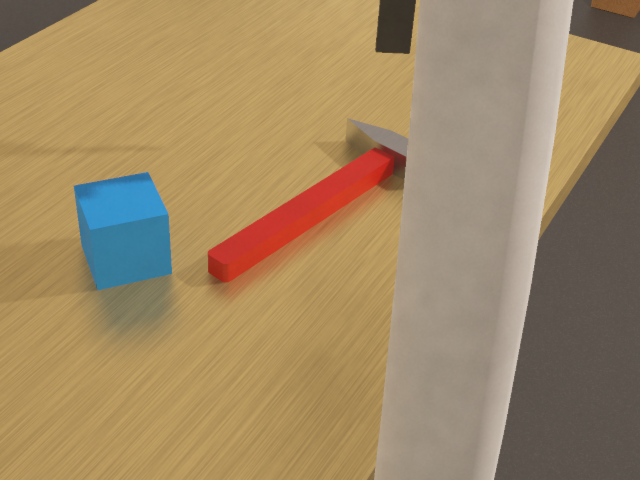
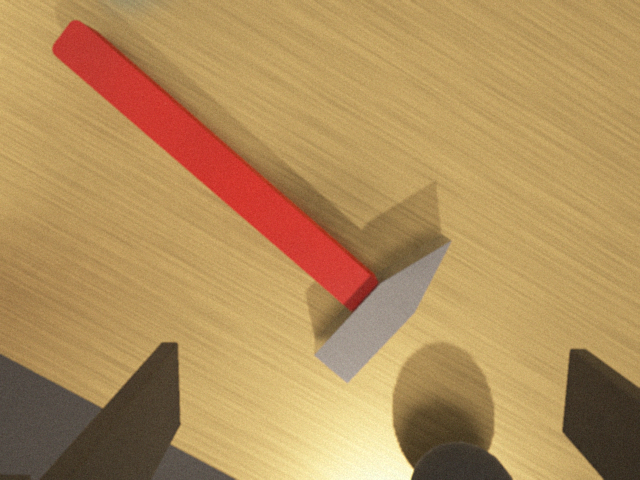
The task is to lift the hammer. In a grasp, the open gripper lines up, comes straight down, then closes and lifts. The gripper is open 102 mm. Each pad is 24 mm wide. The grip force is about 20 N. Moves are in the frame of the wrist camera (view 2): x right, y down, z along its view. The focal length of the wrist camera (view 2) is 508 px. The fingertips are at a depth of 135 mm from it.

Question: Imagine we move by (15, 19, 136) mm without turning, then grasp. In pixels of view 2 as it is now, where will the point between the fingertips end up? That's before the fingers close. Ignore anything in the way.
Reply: (373, 348)

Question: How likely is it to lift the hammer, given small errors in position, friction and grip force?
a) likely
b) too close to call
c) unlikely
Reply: a

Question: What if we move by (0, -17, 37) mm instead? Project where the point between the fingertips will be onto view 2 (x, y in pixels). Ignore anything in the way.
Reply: (360, 304)
